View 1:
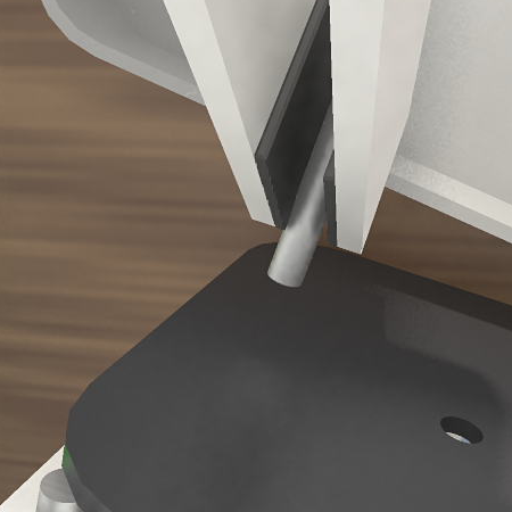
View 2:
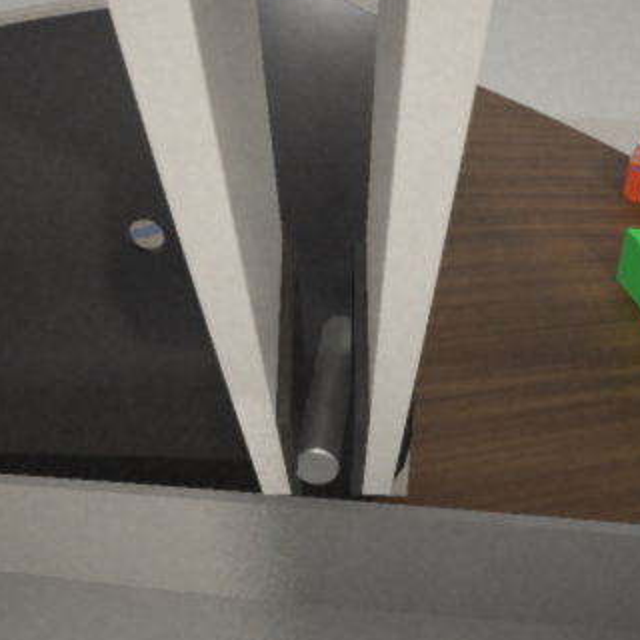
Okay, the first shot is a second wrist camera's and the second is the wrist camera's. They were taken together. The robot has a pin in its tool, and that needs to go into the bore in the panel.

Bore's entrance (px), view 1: [461, 429]
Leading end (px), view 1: [284, 279]

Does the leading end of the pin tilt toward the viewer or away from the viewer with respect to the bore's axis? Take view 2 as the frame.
Toward
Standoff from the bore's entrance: 6.9 mm
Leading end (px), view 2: [341, 330]
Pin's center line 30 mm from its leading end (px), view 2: [318, 453]
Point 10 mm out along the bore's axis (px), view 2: [129, 262]
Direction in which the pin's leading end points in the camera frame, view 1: [-0.36, 0.88, 0.30]
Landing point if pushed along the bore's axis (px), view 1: [273, 320]

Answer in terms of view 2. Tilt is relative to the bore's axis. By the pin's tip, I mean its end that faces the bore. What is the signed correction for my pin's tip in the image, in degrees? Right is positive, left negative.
-5°

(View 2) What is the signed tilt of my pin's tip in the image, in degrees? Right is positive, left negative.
5°
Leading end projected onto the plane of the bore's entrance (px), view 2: [341, 310]
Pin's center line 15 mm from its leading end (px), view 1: [318, 188]
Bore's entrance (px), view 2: [145, 237]

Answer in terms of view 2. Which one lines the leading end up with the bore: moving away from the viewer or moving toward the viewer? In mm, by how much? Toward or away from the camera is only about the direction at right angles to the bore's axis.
Toward, 4.2 mm

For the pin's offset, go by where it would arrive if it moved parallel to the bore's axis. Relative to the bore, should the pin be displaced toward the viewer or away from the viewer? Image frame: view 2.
Toward the viewer
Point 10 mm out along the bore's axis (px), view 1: [487, 363]
